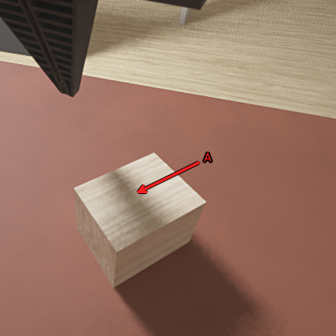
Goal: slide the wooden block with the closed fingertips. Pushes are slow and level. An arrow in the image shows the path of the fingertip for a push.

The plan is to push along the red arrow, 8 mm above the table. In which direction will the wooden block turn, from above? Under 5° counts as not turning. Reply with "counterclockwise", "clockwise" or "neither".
counterclockwise
